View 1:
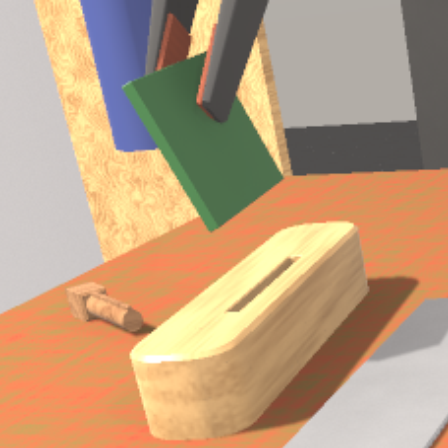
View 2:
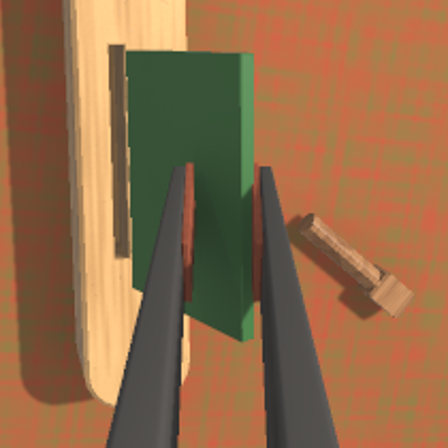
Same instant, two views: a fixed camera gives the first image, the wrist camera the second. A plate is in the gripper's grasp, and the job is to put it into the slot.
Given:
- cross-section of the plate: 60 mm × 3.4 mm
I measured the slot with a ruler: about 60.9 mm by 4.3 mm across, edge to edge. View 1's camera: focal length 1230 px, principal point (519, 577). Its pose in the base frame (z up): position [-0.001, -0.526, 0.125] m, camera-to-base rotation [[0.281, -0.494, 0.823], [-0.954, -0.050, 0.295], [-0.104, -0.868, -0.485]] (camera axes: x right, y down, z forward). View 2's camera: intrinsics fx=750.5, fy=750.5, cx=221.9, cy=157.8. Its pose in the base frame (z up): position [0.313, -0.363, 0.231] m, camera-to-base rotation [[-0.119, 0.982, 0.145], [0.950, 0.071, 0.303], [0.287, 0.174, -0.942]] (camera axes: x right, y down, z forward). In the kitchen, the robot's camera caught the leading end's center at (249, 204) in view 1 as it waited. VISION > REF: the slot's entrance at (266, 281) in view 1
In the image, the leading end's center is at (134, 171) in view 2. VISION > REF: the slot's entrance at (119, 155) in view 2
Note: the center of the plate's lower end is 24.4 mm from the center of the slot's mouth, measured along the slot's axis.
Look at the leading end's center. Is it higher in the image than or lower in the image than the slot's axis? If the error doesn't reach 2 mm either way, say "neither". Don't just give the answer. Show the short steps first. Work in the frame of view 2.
Leading end at (134, 171), slot at (119, 155)
Gap along the axis ≈ 24.4 mm
Pushed straight in, it lands at (119, 154)
Its miss has a component of 0.4 px toward the top of the picture
Scale that way ≈ 3.51 px/mm
Offset = 0.4 / 3.51 = 0.1 mm
So: neither

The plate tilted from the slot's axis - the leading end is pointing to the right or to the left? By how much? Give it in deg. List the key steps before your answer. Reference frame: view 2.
Leading end at (134, 171)
30 mm back along its center line: (206, 190)
If it were straight, that would be at (159, 198)
The difference has a component of 49.1 px to the right
At about 4.53 px/mm, that's 49.1 / 4.53 = 10.8 mm
Its rear end leans asin(10.8 / 30) = 21° that way, so its leading end points to the left
So: 21° left

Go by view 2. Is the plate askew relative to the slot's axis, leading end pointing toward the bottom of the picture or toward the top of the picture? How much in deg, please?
1° down

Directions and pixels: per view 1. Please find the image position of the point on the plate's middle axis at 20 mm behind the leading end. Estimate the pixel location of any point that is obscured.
(214, 143)

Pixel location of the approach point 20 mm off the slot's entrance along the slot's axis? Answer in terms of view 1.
(252, 218)

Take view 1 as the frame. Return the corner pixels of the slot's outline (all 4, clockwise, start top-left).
(225, 311), (289, 255), (301, 255), (238, 311)

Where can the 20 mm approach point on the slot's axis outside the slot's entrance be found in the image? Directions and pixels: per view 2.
(131, 168)

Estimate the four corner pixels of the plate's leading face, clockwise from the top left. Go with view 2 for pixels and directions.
(125, 49), (137, 49), (143, 285), (132, 287)

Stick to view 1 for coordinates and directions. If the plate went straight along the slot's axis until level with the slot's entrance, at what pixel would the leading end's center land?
(265, 281)
